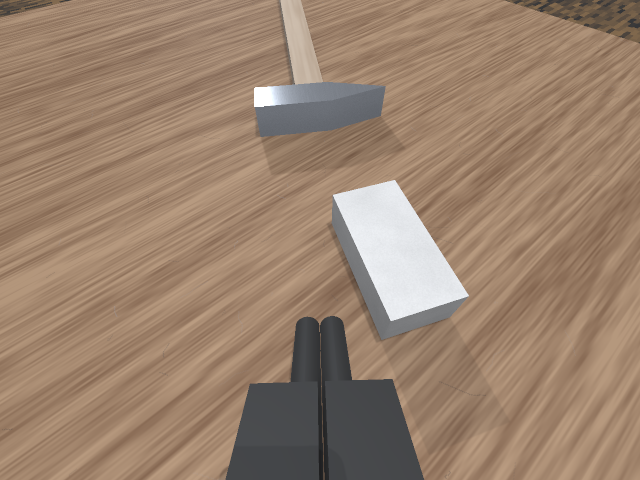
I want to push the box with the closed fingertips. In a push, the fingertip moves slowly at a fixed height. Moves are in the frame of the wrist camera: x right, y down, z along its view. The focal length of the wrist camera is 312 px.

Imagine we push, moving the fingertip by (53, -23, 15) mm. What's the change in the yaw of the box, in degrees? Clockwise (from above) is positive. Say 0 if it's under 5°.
-45
